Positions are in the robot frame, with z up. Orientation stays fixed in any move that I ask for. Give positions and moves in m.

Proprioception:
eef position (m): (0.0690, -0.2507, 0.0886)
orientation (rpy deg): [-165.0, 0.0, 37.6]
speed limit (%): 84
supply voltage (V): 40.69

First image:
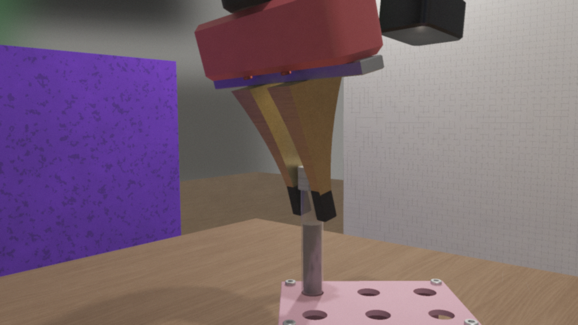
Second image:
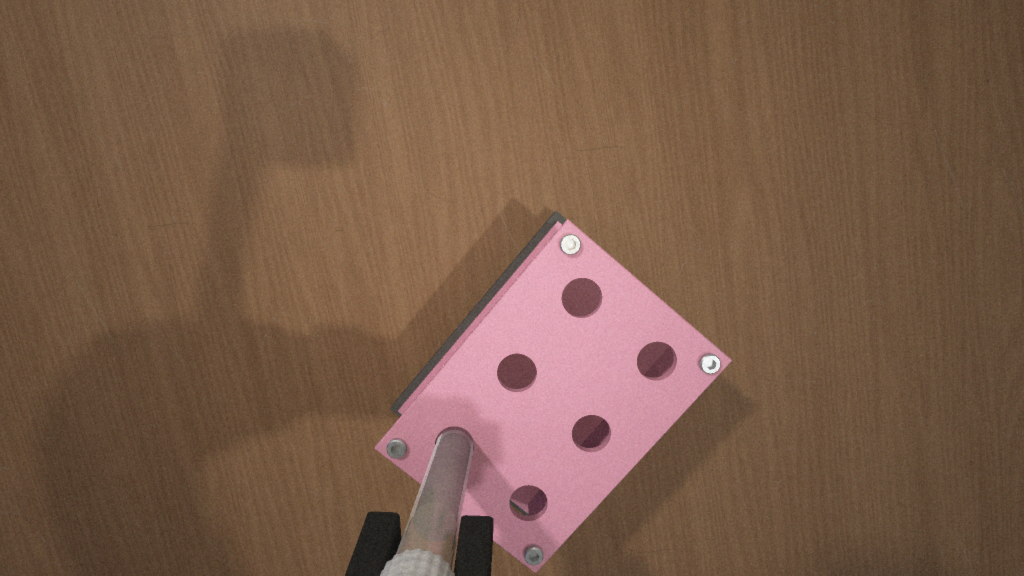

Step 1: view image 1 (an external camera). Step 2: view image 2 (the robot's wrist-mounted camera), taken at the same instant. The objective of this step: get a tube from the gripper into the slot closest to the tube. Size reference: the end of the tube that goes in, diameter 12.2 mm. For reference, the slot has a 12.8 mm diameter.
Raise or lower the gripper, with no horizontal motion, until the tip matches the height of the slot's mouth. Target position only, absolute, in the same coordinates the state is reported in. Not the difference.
(0.0690, -0.2507, 0.0884)
